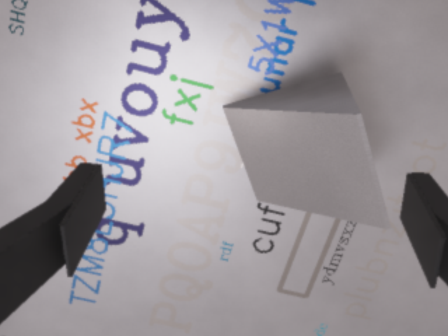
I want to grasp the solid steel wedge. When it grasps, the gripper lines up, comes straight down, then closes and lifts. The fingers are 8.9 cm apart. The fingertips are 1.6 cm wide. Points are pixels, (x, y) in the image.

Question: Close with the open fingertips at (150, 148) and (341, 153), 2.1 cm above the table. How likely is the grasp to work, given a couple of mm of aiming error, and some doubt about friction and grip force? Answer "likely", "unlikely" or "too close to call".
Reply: unlikely
